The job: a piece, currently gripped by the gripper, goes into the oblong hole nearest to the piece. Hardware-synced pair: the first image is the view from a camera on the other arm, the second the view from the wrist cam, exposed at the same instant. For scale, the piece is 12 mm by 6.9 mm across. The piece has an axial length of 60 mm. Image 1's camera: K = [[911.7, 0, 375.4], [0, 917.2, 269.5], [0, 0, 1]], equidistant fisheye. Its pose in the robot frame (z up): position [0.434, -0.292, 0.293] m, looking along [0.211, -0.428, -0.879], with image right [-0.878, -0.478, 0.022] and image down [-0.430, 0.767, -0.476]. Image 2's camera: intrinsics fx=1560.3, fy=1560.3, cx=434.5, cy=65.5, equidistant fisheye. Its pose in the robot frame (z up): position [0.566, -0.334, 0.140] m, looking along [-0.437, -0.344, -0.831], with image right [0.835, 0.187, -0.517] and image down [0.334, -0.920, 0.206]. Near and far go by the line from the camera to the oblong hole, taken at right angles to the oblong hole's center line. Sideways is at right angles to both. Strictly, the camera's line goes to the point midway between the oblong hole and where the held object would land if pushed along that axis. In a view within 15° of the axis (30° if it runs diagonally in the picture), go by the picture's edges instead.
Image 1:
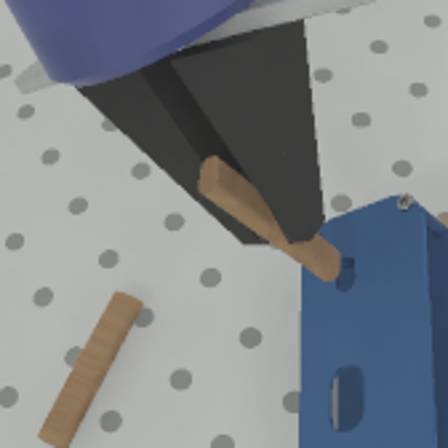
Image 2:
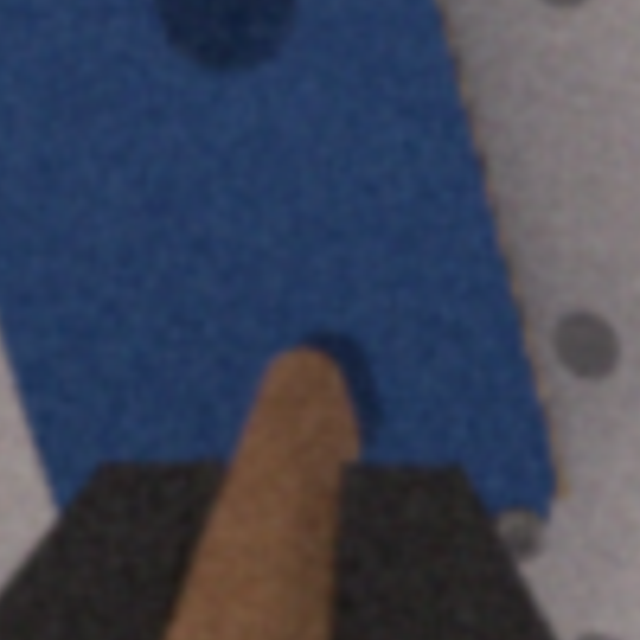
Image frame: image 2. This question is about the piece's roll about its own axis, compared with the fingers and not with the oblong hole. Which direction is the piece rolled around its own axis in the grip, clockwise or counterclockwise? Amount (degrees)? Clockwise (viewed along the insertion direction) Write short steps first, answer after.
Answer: Across its tip, its midline runs from (274, 423) to (349, 405)
Square in the fingers, that would run from (272, 413) to (350, 414)
So it's rolled about 15° counterclockwise
Final answer: 15° counterclockwise
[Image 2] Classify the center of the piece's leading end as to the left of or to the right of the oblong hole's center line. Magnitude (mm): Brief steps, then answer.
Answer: Tip at (311, 414), oblong hole at (335, 395)
Gap along the axis ≈ 10.4 mm
Pushed straight in, it lands at (315, 382)
Its miss has a component of 21.6 px left
Scale that way ≈ 10.6 px/mm
Offset = 21.6 / 10.6 = 2.0 mm
Final answer: 2.0 mm left
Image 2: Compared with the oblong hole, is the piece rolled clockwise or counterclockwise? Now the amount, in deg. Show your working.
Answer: Across its tip, its midline runs from (274, 423) to (349, 405)
Matched to the oblong hole, that would run from (274, 423) to (349, 405)
So it's rolled about 0°
Final answer: 0°
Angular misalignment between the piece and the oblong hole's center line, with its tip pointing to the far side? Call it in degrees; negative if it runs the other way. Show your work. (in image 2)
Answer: If it were straight, the piece would be seen about 17° from end-on
It's seen about 18° from end-on
Its tail end leans 18 - 17 = 1° to the far side, so its tip points to the near side
Final answer: -1
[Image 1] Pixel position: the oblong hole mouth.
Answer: (345, 274)
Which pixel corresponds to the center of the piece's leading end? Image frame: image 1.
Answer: (330, 265)
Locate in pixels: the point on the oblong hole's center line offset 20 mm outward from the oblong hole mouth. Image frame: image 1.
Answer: (308, 249)
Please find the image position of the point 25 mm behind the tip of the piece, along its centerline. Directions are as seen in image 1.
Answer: (284, 230)
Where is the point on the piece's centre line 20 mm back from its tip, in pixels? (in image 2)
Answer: (291, 494)
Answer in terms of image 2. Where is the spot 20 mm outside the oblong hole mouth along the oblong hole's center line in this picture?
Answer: (331, 463)
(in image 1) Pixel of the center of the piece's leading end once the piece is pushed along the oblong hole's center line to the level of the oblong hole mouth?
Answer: (349, 277)
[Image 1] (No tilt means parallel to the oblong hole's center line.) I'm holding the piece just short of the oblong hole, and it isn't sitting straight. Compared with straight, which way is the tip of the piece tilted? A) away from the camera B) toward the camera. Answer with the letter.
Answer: A
